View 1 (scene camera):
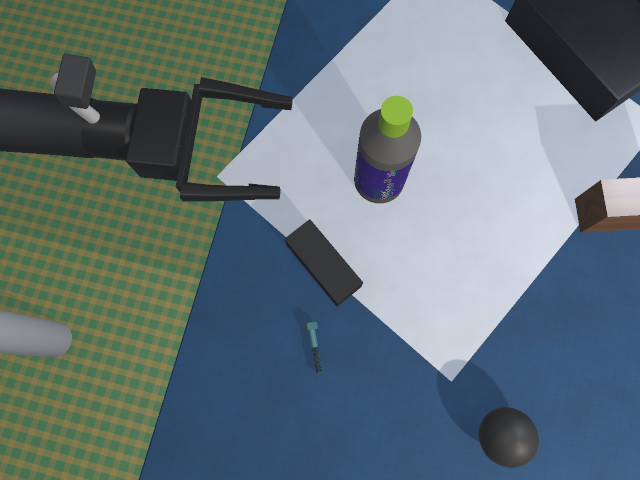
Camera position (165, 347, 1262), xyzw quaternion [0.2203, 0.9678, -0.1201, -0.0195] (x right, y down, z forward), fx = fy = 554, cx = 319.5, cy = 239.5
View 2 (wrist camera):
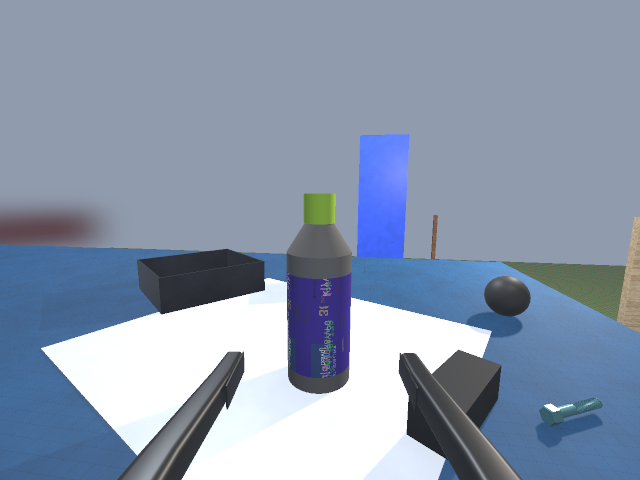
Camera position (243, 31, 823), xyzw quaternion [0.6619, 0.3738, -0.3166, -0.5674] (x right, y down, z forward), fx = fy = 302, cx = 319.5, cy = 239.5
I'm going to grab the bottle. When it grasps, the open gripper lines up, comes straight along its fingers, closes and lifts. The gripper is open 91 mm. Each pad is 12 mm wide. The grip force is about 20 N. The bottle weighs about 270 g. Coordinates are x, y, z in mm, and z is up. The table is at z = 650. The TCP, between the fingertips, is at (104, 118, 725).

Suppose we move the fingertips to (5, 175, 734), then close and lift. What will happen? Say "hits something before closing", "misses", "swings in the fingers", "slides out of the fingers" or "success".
success

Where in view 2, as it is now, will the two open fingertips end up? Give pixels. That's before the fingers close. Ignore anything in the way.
(271, 286) and (366, 287)
